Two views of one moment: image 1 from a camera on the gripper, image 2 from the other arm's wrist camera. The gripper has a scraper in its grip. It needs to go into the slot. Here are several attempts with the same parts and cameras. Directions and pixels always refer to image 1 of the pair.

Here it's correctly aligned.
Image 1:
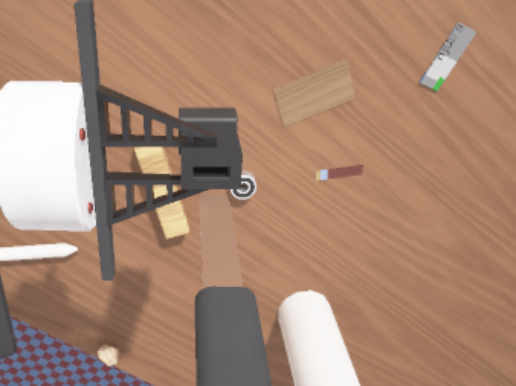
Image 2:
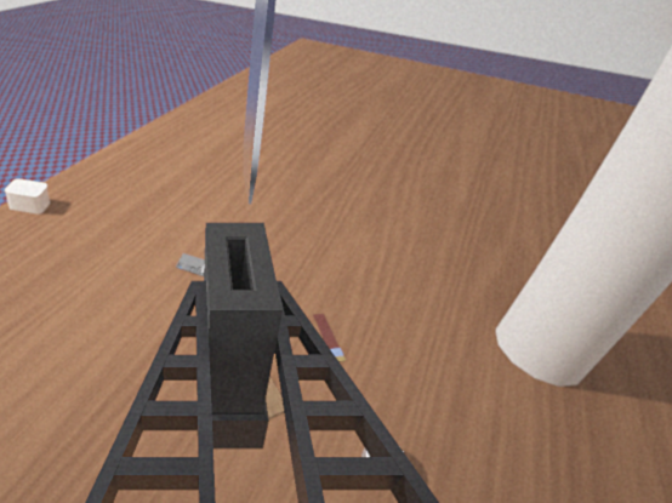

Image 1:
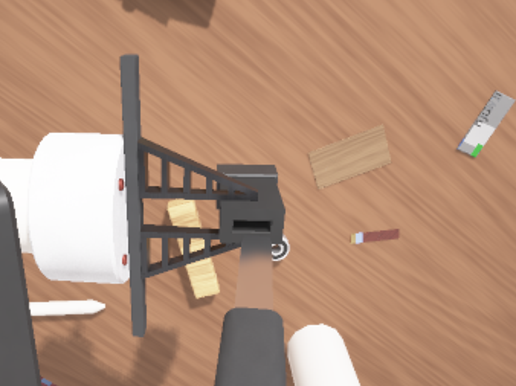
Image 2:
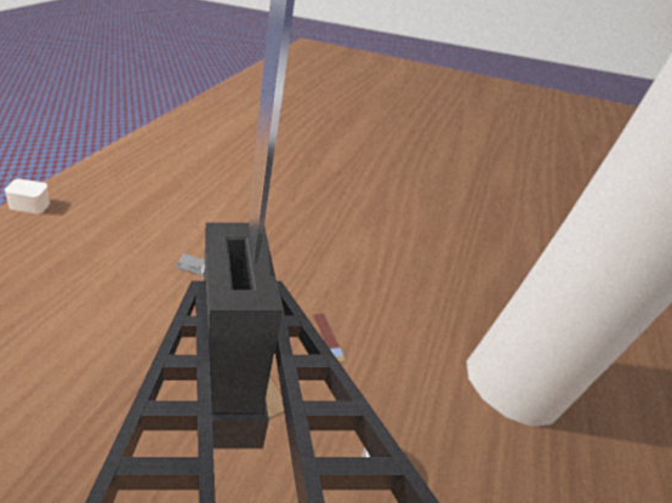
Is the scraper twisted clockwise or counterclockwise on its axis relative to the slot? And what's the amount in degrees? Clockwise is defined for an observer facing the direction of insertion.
0°

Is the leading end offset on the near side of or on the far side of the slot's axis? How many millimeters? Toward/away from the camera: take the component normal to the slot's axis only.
3.5 mm to the far side

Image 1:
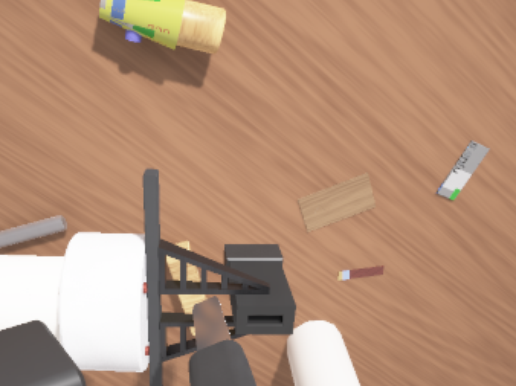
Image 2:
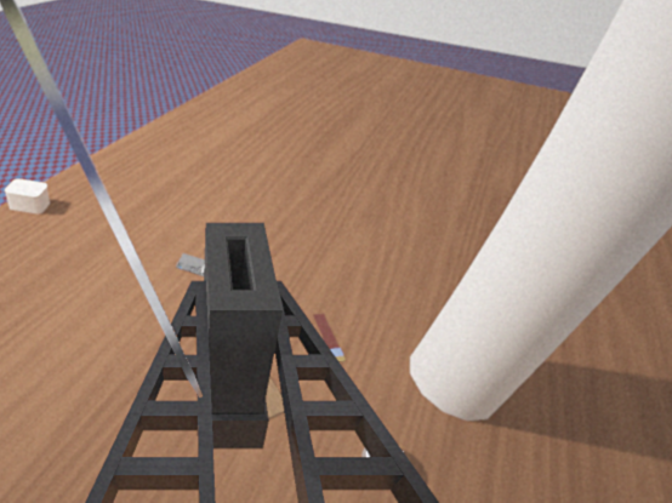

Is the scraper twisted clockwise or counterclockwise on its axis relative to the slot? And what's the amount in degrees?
23° counterclockwise

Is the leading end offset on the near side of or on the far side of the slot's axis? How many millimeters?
17.3 mm to the near side

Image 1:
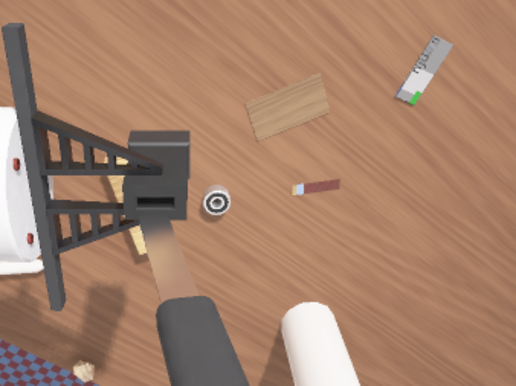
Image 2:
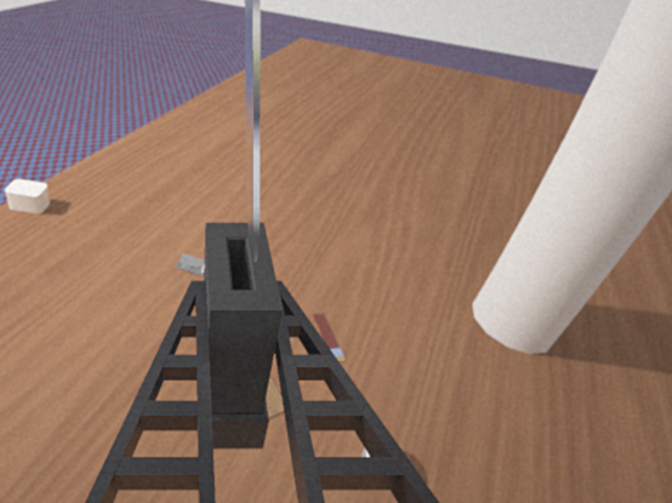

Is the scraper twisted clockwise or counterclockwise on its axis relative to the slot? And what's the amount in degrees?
0°

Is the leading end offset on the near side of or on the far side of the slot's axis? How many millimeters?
2.5 mm to the far side

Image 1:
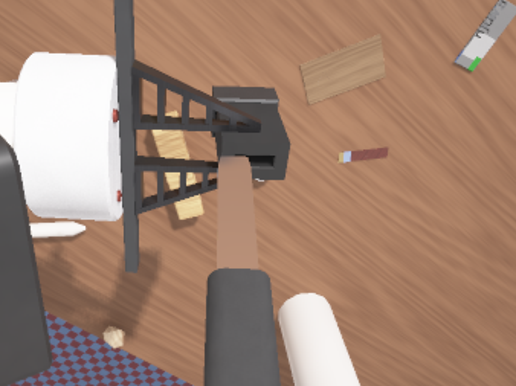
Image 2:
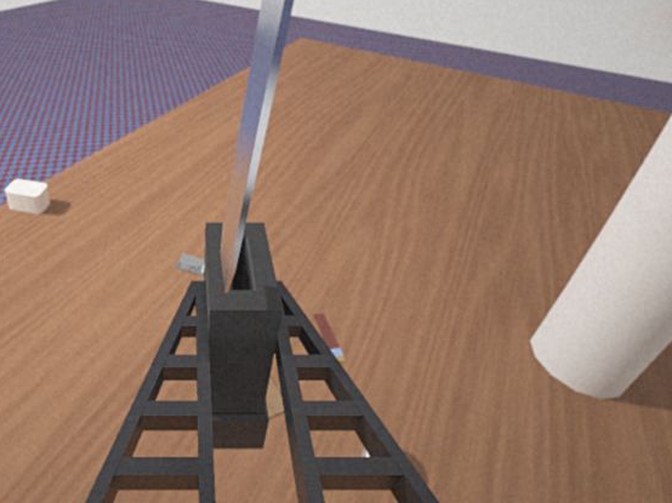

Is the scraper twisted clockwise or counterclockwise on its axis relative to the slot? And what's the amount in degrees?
2° counterclockwise

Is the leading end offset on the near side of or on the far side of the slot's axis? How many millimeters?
7.2 mm to the near side

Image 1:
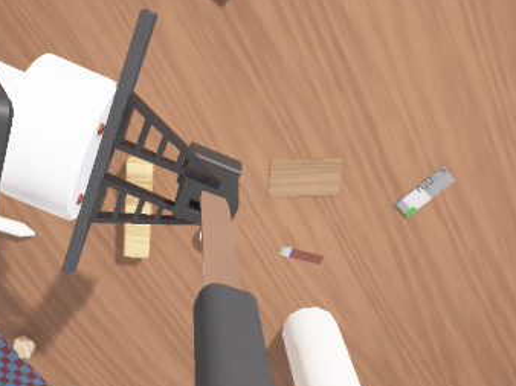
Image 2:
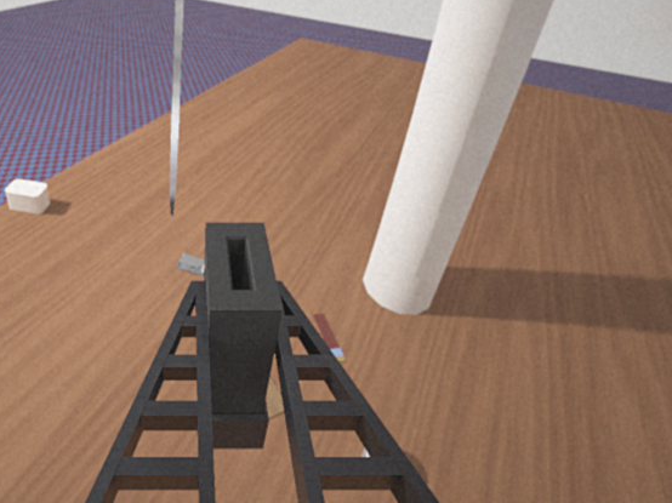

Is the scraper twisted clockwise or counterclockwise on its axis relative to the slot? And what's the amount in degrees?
1° counterclockwise

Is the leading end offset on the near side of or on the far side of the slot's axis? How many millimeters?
15.6 mm to the near side
